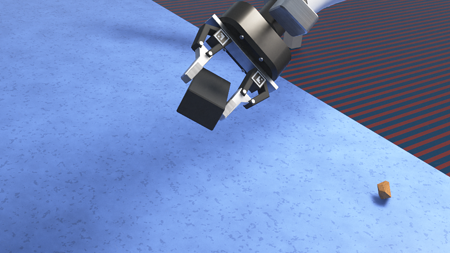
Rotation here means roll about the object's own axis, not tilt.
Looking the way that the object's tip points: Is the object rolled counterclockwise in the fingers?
no
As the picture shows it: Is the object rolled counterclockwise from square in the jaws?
yes
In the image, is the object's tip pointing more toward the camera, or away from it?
toward
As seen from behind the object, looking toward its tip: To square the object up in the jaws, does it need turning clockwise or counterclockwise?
counterclockwise
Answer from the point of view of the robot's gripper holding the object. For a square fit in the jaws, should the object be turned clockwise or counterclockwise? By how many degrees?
19° counterclockwise
